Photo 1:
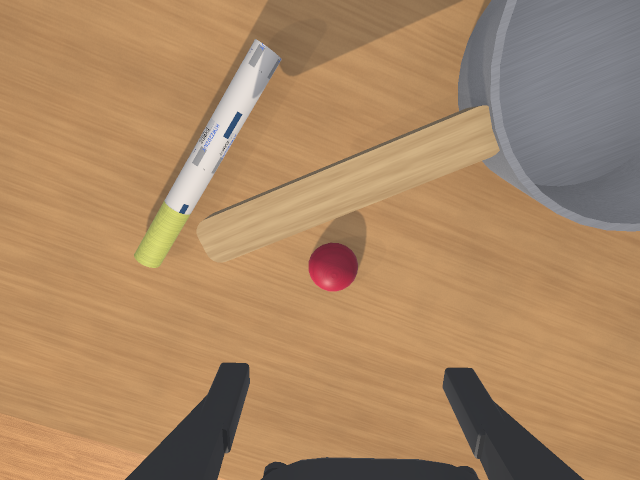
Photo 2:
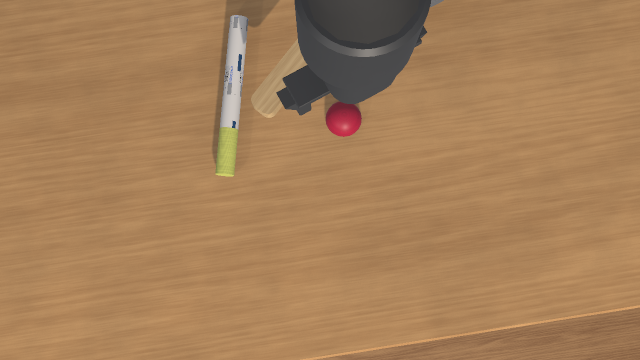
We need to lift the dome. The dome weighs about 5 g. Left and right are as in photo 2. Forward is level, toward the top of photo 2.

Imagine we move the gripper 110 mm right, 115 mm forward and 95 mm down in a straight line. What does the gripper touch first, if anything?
The pan
